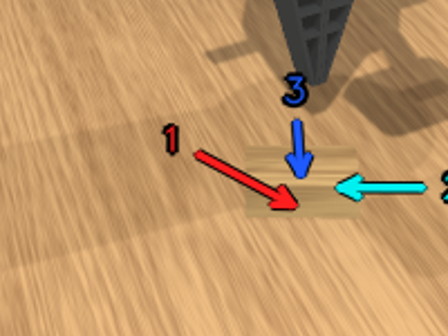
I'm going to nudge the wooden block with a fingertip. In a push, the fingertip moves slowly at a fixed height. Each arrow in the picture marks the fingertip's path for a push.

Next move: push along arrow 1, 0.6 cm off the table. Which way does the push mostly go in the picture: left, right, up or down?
right

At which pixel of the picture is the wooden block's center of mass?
[301, 180]

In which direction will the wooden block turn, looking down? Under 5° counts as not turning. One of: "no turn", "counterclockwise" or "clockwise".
counterclockwise
